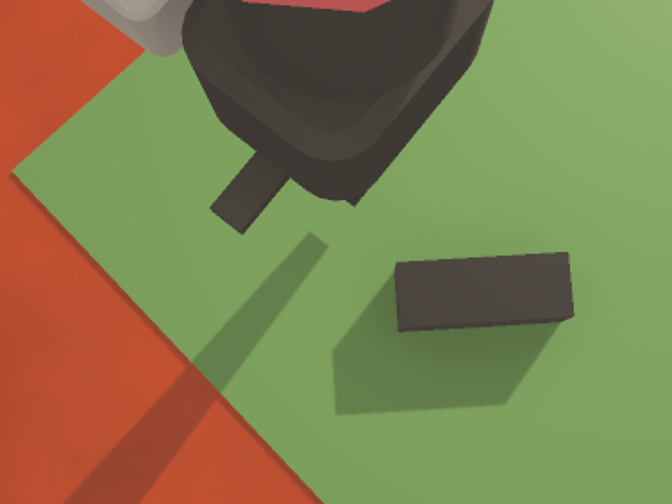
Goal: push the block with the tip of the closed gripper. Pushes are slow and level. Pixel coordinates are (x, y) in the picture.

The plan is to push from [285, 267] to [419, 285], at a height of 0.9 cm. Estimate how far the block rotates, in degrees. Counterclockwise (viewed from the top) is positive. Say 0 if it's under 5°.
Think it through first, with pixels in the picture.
In the picture, it goes mostly right.
The center of mass is at [481, 293].
The push's line passes through the center of mass.
Pushing right, through the center of mass, slides it with almost no turn.
Answer: 0
